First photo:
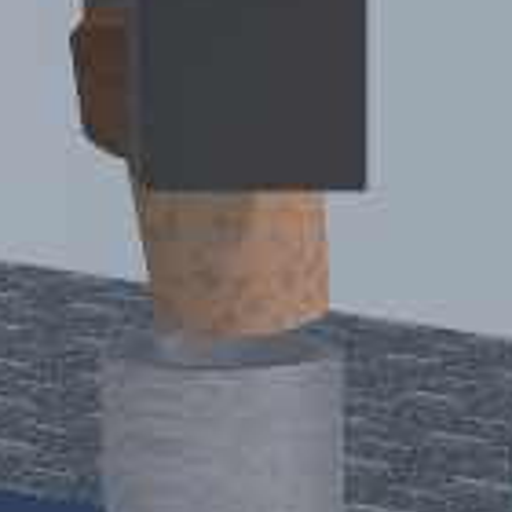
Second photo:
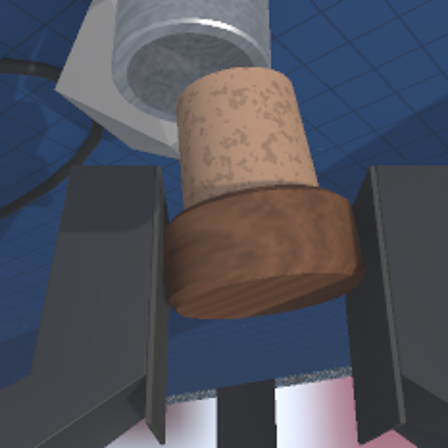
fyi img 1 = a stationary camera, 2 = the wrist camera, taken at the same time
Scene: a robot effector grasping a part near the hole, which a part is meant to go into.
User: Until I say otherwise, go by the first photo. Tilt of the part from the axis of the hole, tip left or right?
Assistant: right
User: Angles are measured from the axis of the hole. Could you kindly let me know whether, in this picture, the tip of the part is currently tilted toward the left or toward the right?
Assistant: The tip is tilted toward the right.
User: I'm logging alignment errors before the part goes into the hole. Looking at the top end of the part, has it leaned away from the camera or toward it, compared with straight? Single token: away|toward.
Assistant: toward
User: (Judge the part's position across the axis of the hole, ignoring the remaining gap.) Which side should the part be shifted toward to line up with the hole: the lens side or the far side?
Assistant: the far side
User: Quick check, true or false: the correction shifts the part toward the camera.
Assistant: False
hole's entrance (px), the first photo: (221, 348)
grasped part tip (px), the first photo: (243, 309)
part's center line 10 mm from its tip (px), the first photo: (230, 208)
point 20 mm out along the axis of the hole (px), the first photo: (215, 141)
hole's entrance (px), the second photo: (191, 79)
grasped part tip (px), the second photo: (234, 101)
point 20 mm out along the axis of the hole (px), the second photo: (189, 202)
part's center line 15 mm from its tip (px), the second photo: (251, 201)
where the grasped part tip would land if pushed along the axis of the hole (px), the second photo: (234, 72)
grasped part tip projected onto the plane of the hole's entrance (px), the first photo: (244, 359)
